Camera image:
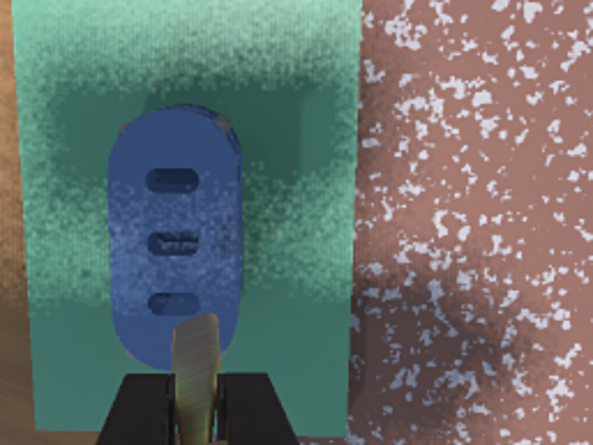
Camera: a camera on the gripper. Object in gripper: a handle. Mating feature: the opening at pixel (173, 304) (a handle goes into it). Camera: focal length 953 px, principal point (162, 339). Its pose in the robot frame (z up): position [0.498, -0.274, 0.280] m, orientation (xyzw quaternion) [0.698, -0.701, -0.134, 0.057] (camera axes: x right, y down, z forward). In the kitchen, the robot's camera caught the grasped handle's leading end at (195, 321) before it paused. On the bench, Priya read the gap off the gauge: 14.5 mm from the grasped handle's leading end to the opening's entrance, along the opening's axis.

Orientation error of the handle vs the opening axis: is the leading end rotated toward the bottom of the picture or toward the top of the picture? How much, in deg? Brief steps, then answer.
Leading end at (195, 321)
50 mm back along its center line: (196, 403)
If it were straight, that would be at (175, 389)
The difference has a component of 13.8 px toward the bottom of the picture
At about 5.15 px/mm, that's 13.8 / 5.15 = 2.7 mm
Its back end leans asin(2.7 / 50) = 3° that way, so its leading end points toward the top of the picture
Answer: 3° up
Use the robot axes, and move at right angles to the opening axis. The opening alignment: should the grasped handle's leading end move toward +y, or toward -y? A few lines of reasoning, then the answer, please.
Move to the right ≈ -6.4 mm, along [-0.02, -1.00, 0.00]
Move toward the bottom of the picture ≈ -0.5 mm, along [-1.00, 0.02, 0.00]
y: -6.4 × -1.0 + -0.5 × 0.02 = 6.4 mm
Answer: +y
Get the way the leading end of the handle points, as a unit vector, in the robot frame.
[0.05, 0.08, -1.00]
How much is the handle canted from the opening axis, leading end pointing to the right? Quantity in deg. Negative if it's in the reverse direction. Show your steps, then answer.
Leading end at (195, 321)
50 mm back along its center line: (196, 403)
If it were straight, that would be at (175, 389)
The difference has a component of 21.0 px to the right
At about 5.43 px/mm, that's 21.0 / 5.43 = 3.9 mm
Its back end leans asin(3.9 / 50) = 4° that way, so its leading end points to the left
Answer: -4
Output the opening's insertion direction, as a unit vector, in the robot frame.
[0.00, 0.00, -1.00]
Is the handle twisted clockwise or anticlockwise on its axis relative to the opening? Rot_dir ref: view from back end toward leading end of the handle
anticlockwise
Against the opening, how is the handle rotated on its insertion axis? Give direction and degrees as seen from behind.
Anticlockwise 24°
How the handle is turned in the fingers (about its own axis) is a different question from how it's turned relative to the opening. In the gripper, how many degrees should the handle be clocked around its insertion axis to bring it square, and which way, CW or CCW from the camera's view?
24° CW
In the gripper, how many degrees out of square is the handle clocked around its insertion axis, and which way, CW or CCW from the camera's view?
24° CCW
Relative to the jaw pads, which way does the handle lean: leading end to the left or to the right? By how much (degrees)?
0°
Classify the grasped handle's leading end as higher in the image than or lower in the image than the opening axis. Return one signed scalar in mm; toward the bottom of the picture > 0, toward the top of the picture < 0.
0.5
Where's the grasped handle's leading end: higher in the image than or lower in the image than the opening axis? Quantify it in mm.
0.5 mm lower
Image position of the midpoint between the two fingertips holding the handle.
(196, 406)
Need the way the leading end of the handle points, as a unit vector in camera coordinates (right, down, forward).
[0.03, -0.32, 0.95]
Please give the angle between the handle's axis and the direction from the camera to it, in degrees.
18
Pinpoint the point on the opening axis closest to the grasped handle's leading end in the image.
(167, 318)
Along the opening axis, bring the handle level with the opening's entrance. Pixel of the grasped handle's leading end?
(199, 306)
